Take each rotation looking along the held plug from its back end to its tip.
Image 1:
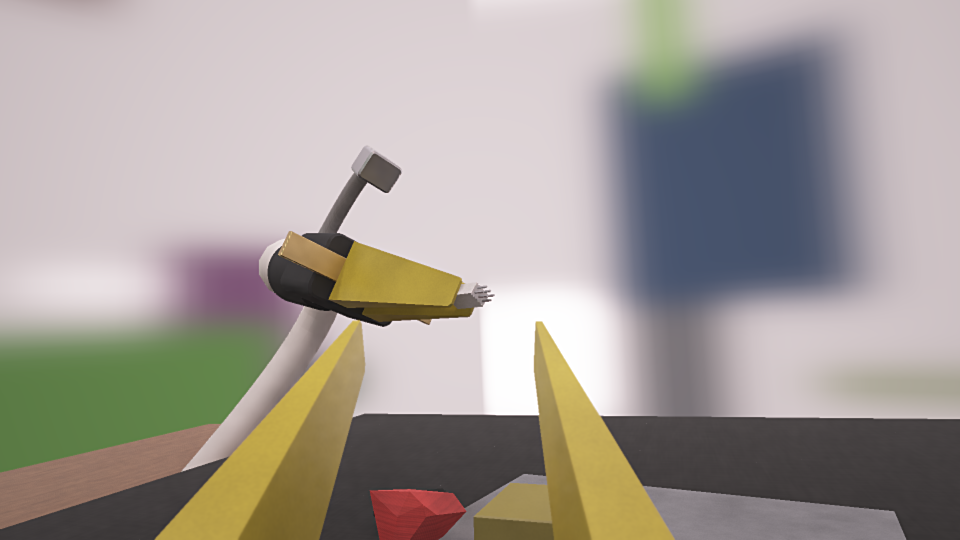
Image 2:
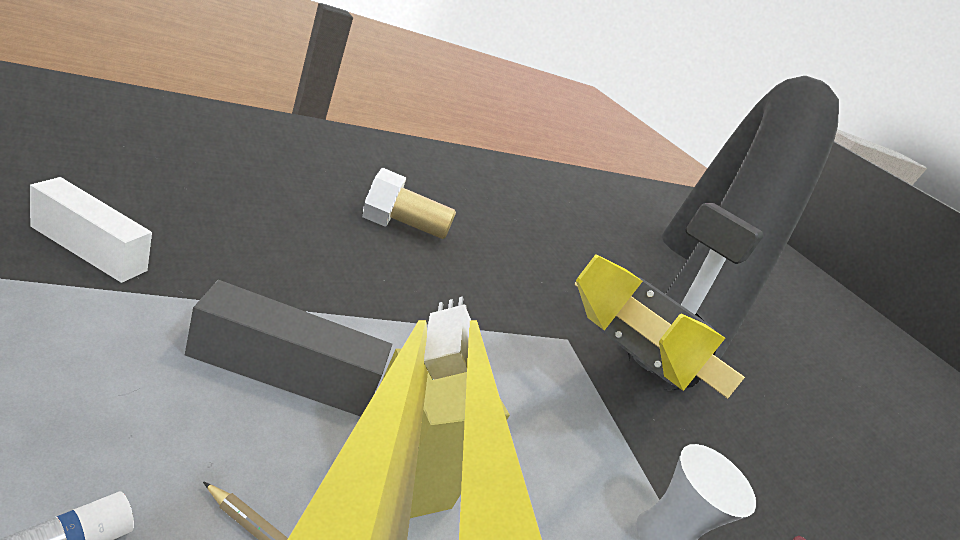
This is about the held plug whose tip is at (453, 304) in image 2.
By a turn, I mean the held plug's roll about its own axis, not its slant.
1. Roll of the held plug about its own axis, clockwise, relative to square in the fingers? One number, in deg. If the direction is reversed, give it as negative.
-19
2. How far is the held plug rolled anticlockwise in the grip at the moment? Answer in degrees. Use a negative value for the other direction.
19
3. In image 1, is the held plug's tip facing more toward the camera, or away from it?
Toward
